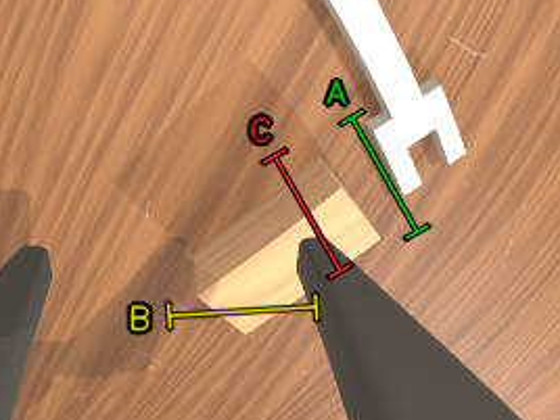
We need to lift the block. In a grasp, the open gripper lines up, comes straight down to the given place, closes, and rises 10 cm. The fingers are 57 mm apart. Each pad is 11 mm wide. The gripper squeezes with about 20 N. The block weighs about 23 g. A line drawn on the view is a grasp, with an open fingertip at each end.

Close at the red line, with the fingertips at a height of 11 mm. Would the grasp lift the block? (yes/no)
yes
